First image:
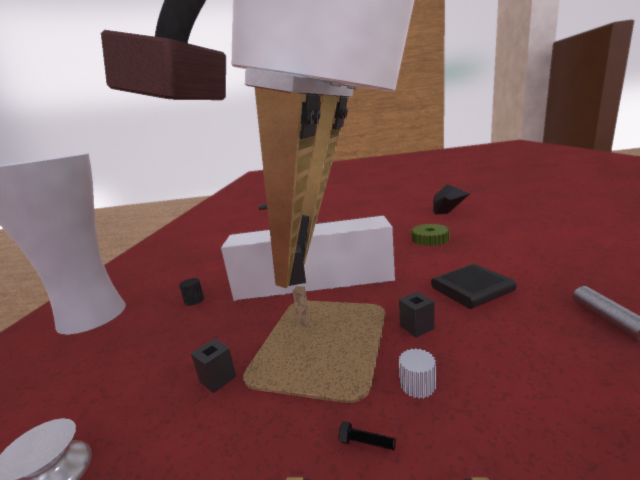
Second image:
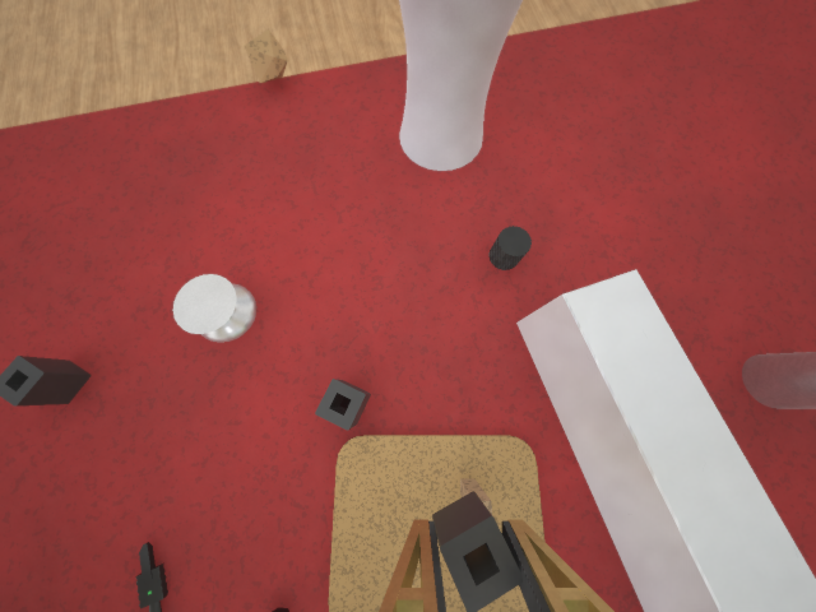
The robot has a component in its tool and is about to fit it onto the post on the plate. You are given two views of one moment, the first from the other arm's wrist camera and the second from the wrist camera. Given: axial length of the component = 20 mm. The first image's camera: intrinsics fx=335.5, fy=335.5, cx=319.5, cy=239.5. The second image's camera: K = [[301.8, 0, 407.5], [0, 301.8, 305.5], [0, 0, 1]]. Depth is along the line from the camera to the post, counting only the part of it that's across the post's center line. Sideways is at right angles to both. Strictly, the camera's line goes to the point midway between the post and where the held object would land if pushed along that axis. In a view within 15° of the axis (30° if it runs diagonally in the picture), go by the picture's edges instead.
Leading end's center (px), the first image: (292, 280)
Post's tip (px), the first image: (298, 288)
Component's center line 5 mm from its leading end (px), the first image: (291, 272)
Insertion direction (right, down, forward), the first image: [0.12, 0.93, 0.34]
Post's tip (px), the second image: (483, 511)
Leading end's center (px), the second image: (464, 527)
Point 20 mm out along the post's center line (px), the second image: (500, 539)
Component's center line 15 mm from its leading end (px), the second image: (476, 553)
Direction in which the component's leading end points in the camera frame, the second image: [-0.02, 0.27, 0.96]
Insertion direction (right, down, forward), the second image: [0.00, 0.27, 0.96]
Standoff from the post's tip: 10.8 mm
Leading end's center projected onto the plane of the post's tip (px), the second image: (459, 514)
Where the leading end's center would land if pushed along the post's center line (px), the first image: (295, 295)

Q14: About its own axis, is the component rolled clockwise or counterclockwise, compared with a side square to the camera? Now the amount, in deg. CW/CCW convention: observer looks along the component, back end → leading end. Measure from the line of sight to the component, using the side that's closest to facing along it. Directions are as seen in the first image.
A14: 1 deg counterclockwise

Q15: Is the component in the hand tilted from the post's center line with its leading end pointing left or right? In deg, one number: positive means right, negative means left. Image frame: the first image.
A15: -1

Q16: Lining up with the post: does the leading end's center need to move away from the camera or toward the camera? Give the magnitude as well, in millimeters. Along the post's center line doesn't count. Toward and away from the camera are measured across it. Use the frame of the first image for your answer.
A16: 7.8 mm away

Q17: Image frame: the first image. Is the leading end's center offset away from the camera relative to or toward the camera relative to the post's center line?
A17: Toward

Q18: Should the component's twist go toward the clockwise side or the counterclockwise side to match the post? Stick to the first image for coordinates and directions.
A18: clockwise

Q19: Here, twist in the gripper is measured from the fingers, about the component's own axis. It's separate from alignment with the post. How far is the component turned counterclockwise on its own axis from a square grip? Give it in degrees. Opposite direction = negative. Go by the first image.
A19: 26

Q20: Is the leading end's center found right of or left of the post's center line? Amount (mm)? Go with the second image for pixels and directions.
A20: 7.6 mm left
